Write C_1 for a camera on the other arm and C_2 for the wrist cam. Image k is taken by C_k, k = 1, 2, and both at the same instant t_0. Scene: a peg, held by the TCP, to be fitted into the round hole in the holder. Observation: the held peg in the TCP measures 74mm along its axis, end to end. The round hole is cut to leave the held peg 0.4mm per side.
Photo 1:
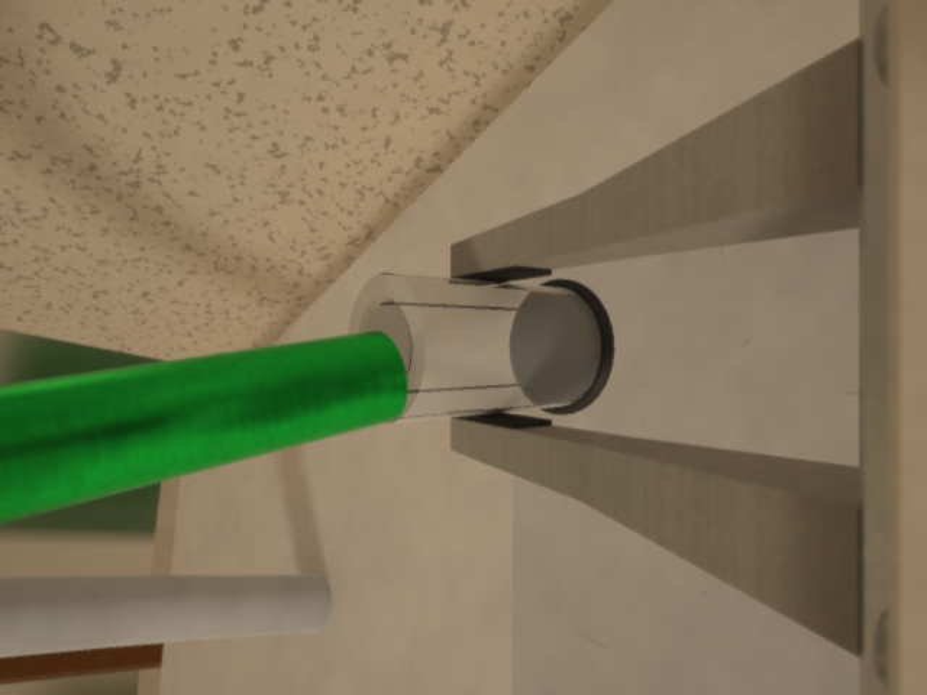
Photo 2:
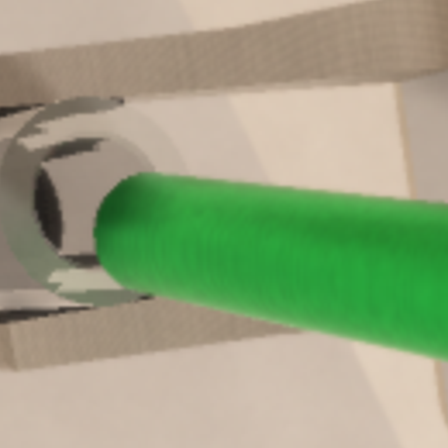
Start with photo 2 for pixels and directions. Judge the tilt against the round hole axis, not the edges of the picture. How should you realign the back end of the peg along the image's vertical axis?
Tilt it up

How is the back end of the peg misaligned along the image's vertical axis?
Tilted down

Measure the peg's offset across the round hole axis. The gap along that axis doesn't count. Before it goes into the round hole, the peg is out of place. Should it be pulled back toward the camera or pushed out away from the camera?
Pulled back

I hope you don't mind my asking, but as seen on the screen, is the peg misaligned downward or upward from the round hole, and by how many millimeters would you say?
Downward, 4 mm

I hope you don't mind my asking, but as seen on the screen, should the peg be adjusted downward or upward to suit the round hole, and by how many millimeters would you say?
Upward, 4 mm

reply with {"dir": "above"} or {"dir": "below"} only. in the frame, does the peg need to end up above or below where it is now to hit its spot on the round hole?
{"dir": "above"}
